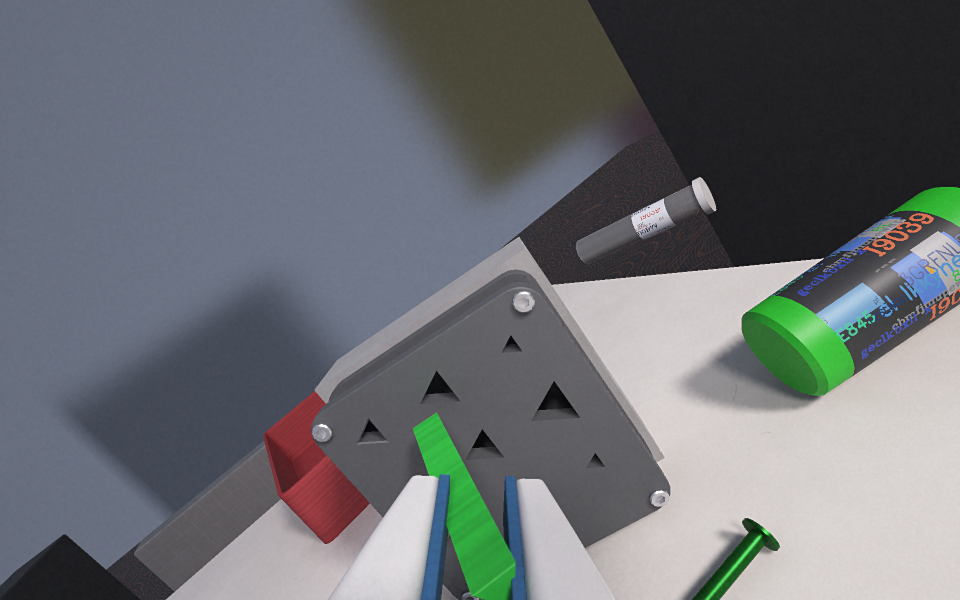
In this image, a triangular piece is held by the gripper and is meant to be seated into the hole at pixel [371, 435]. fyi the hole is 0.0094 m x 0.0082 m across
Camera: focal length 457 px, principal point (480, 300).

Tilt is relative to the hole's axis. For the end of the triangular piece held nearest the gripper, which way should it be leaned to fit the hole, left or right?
left
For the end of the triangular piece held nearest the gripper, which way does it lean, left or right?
right
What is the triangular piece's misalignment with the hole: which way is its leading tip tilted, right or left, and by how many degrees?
Left, 13 degrees
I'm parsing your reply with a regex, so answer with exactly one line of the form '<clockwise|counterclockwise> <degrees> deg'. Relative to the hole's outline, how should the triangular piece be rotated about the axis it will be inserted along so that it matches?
counterclockwise 36 deg
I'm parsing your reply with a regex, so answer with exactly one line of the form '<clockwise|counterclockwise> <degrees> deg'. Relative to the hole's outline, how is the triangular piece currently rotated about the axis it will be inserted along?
clockwise 36 deg
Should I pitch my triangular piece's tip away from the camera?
No.
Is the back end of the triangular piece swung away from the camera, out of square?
No
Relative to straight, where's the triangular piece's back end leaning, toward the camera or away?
It's leaning toward the camera.
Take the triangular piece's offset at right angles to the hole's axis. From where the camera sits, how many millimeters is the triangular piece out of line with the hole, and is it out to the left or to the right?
17 mm, to the right
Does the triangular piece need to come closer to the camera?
No.
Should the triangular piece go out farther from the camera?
Yes
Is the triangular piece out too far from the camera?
No
